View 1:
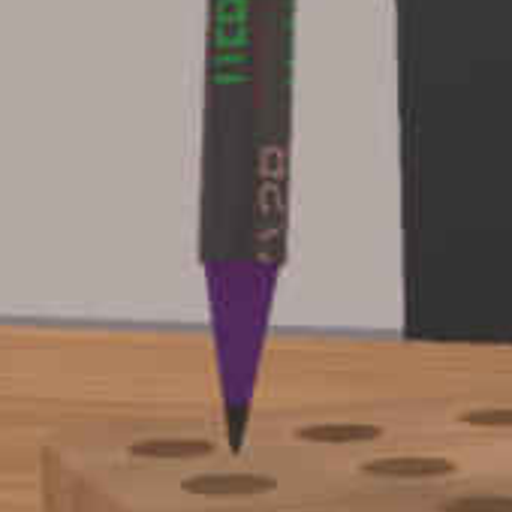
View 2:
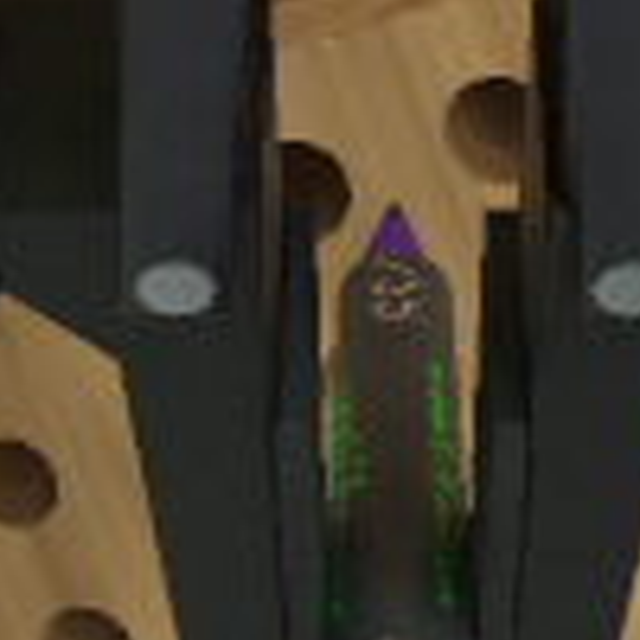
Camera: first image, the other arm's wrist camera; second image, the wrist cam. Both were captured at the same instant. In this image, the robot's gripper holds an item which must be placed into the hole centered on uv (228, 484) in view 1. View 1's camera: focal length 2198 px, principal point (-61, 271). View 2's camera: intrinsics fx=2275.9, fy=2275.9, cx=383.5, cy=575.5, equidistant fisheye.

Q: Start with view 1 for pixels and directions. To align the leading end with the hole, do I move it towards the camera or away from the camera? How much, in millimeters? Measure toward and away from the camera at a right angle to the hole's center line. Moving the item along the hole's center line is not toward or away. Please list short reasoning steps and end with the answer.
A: View 1: leading end at (235, 452), hole at (228, 484)
View 2: leading end at (394, 207), hole at (296, 192)
Let g be the gap along the axis, d the offset away from view 1's camera, and s the offset to the right in view 1
s ≈ 1.0 mm
In view 1 it looks 4.2 mm out along the axis: 0.97 g + 0.22 d = 4.2
In view 2 it looks 9.8 mm across the axis (right is positive): 0.8 d + 0.6 s = 9.8
Solving: g = 1.7 mm, d = 11.5 mm
=> 11.5 mm towards

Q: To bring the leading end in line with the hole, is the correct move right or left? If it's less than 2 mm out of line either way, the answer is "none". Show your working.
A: Leading end at (235, 452), hole at (228, 484)
Gap along the axis ≈ 1.7 mm
Pushed straight in, it lands at (235, 465)
Its miss has a component of 7.4 px right
Scale that way ≈ 7.72 px/mm
Offset = 7.4 / 7.72 = 1.0 mm
=> none

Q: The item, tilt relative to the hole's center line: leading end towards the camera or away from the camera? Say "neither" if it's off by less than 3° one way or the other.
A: Towards

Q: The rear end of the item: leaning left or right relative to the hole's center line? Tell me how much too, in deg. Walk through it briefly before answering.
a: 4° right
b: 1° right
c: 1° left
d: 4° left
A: Leading end at (235, 452)
50 mm back along its center line: (248, 80)
If it were straight, that would be at (221, 76)
The difference has a component of 27.4 px right
At about 7.62 px/mm, that's 27.4 / 7.62 = 3.6 mm
Its rear end leans asin(3.6 / 50) = 4° that way, so its leading end points left
=> a
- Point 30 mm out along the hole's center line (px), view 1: (220, 252)
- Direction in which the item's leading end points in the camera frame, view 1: [-0.04, 1.00, -0.06]
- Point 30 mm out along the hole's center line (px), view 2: (228, 287)
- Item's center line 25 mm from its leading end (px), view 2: (395, 303)
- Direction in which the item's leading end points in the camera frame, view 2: [0.00, -0.54, 0.84]
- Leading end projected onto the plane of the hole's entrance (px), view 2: (397, 202)

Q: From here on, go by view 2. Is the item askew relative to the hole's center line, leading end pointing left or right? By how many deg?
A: 11° left

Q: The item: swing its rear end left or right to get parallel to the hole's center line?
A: Left
